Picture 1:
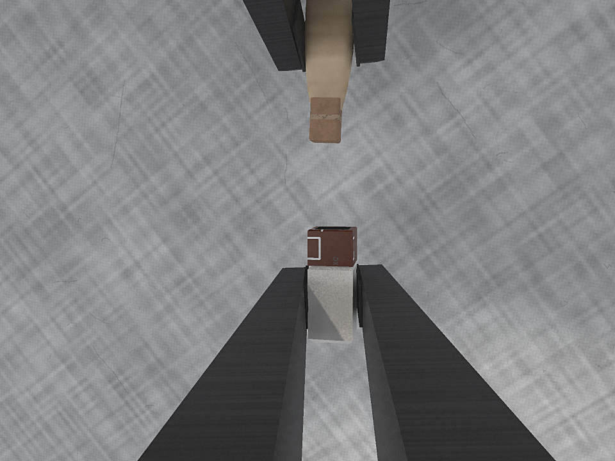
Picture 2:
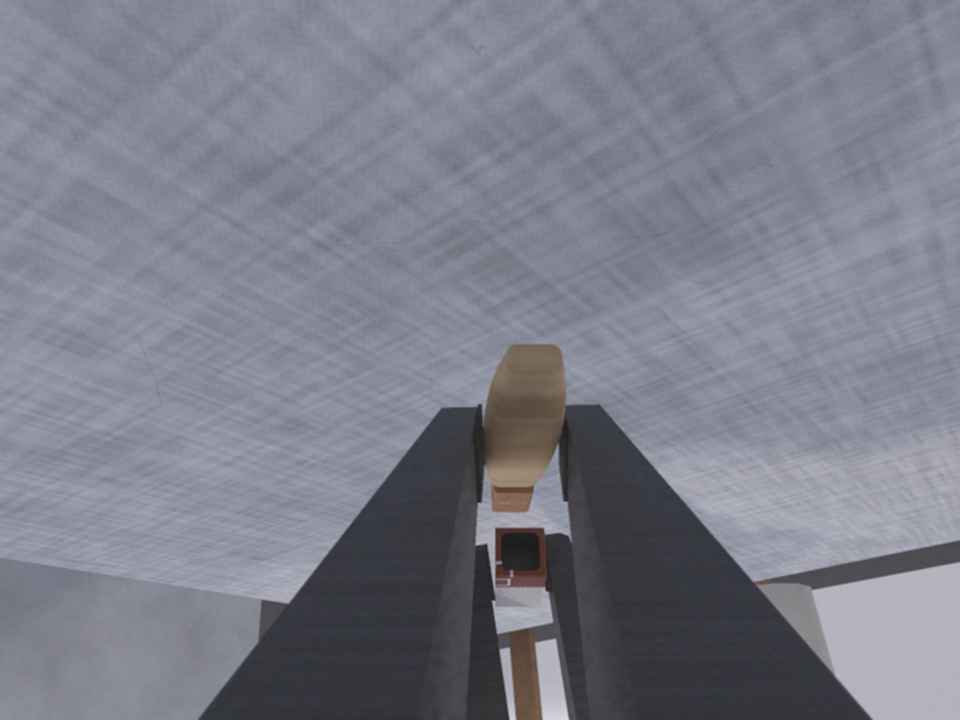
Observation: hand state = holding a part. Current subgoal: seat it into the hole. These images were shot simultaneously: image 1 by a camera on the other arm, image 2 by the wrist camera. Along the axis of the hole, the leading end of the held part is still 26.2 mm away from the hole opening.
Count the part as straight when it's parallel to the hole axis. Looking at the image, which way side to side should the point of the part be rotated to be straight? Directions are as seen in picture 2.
Right
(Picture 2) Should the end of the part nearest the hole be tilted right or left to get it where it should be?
right
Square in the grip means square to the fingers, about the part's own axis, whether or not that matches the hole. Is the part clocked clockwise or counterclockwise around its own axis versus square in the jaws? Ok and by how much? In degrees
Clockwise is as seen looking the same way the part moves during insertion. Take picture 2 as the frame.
1° counterclockwise
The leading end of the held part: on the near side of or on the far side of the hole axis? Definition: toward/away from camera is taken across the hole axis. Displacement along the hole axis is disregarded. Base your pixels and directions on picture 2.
far side
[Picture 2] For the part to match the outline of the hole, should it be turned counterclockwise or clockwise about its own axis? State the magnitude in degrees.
1° clockwise
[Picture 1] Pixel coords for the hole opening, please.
[333, 228]
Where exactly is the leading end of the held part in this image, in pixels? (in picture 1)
[325, 141]
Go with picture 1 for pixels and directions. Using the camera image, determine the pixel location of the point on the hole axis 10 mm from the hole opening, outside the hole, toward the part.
[333, 194]
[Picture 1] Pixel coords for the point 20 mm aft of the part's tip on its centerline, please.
[327, 75]
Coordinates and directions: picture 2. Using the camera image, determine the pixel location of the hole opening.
[520, 551]
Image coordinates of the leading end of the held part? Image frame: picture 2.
[509, 495]
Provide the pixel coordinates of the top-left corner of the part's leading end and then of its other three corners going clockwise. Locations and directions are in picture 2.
[491, 478], [526, 478], [528, 512], [492, 512]
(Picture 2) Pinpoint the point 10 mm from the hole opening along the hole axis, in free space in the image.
[521, 539]
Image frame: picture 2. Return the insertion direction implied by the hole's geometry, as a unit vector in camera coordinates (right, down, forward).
[0.01, 0.53, 0.85]
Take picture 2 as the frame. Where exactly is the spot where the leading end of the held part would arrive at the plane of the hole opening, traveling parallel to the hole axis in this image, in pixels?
[507, 531]
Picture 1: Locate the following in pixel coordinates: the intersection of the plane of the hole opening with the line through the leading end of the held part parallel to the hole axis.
[325, 226]
